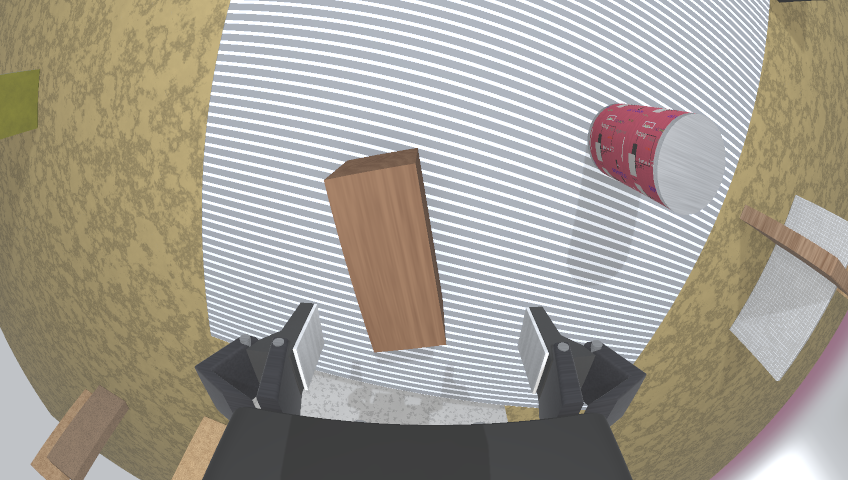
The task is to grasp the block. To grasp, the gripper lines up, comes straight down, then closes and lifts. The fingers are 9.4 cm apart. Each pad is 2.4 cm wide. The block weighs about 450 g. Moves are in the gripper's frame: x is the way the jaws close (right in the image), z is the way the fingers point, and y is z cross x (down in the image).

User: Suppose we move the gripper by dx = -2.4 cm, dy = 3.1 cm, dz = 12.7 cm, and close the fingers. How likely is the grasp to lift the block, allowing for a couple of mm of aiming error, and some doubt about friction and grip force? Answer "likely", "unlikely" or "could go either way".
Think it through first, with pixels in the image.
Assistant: Open fingertips: [338, 258] and [450, 260]
Their height above the table: 4.7 cm
Way in: clear.
The fingers overlap it by 2.8 cm from their tips.
Width at the pads: 6.8 cm
Once gripped, the pads press on it about 10° from head-on.
Weight: about 450 g
Center of mass: [394, 251], 0.4 cm horizontally from the middle of where it's gripped
The pads can hold that.
Answer: likely

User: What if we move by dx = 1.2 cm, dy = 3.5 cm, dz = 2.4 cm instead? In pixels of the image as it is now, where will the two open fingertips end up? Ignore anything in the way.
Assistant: [361, 347] and [521, 347]

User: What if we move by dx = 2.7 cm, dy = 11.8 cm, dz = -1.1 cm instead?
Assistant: [389, 468] and [527, 463]

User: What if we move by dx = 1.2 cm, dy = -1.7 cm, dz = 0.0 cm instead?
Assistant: [342, 295] and [552, 297]

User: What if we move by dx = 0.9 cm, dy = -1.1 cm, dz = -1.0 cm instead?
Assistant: [330, 319] and [549, 321]
